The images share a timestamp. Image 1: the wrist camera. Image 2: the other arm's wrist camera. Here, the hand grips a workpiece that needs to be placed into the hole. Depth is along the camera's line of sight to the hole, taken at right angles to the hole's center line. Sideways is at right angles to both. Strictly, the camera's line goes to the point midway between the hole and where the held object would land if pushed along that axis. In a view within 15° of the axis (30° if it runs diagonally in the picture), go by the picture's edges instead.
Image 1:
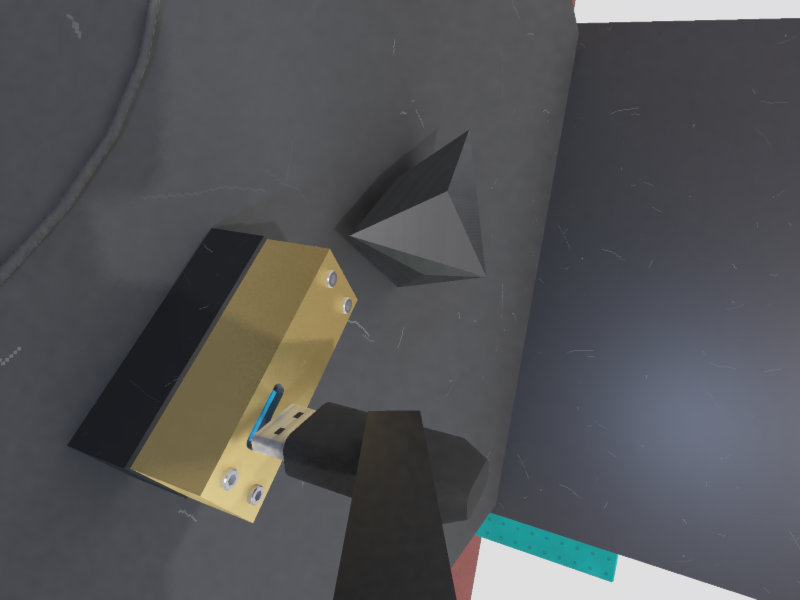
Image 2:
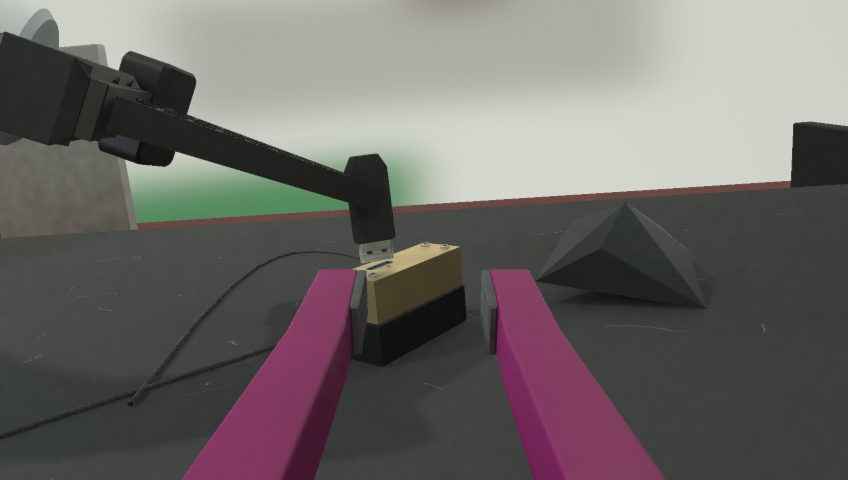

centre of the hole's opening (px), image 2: (379, 265)

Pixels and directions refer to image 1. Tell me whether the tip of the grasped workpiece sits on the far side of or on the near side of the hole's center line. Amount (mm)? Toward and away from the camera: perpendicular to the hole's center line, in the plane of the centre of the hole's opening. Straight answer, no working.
0 mm
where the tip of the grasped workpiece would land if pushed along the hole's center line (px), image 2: (377, 266)
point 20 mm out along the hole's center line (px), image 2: (375, 223)
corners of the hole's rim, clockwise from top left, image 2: (364, 269), (387, 260), (395, 261), (372, 270)
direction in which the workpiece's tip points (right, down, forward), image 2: [0.11, 0.97, 0.20]

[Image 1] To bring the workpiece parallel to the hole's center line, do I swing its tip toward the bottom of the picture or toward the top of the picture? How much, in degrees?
0°

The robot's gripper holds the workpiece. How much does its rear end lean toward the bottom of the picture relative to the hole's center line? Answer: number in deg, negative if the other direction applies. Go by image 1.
0

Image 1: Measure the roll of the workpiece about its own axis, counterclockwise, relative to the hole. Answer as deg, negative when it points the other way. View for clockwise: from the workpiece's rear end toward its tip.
-36

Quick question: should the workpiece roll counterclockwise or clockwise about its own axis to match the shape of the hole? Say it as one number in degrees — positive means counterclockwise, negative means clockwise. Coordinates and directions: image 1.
+36
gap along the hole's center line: 3 mm
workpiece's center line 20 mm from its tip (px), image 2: (371, 218)
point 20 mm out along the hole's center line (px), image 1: (340, 439)

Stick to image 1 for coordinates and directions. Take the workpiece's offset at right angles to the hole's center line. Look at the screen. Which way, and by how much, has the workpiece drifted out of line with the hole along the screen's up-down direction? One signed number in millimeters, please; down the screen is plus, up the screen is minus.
+2 mm

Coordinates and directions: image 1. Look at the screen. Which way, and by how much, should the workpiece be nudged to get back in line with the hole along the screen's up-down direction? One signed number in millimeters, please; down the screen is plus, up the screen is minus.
-2 mm
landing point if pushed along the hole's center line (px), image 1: (263, 422)
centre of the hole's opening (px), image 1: (265, 416)
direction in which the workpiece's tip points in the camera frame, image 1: [-0.90, -0.15, 0.42]

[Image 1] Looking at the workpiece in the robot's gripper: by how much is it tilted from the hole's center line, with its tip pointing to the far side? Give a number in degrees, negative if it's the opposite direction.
+2

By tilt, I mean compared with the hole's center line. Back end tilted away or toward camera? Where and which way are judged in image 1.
toward
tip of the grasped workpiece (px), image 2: (377, 260)
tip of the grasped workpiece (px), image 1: (273, 426)
